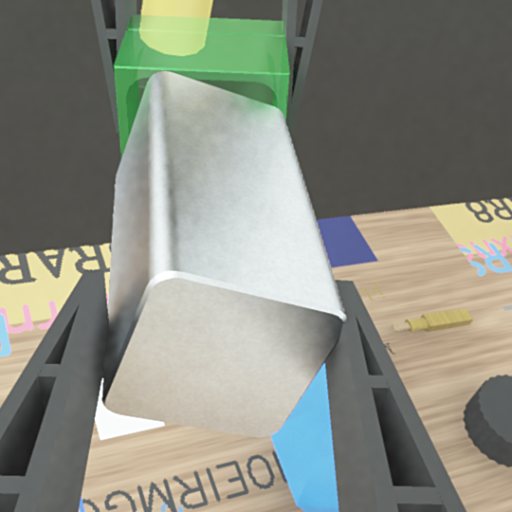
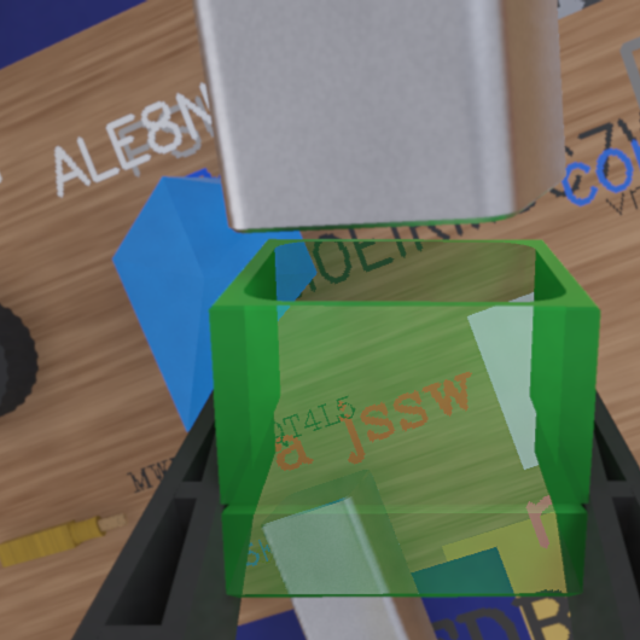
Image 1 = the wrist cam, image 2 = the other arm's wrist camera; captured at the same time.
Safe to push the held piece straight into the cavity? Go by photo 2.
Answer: Not yet. Swing the held piece's tail end 6 degrees right, pivoting on its leading end. Roll it 20 degrees counterclockwise, as seen from its tail end. Move the held piece 4.8 mm to the far side. Then guide it straight in.
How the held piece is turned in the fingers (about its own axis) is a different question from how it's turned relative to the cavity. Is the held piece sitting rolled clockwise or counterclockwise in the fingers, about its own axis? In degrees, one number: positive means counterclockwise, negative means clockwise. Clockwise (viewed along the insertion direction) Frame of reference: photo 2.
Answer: -19
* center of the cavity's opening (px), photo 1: (202, 147)
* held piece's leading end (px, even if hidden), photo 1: (198, 149)
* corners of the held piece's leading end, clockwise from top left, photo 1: (154, 68), (286, 112), (236, 218), (115, 185)
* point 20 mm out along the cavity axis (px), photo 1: (198, 185)
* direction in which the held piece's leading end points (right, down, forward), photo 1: [-0.12, -0.64, 0.76]
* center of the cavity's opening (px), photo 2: (405, 267)
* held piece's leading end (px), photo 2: (409, 204)
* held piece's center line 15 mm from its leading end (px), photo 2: (397, 88)
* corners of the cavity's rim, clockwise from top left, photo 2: (280, 241), (530, 242), (575, 301), (234, 301)
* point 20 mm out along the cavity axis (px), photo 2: (405, 122)
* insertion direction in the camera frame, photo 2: [-0.01, 0.96, 0.29]
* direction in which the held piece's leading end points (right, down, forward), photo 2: [0.10, 0.95, 0.29]
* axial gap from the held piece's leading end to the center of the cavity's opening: 9.6 mm
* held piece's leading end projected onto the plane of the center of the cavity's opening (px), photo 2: (408, 274)
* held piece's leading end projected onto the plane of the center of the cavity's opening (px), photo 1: (200, 132)
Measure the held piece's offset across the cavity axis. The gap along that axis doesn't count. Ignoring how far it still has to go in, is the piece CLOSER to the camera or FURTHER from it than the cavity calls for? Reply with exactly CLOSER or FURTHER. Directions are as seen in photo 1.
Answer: CLOSER
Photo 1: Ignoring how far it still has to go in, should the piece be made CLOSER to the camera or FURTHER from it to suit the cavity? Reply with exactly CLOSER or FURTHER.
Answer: FURTHER
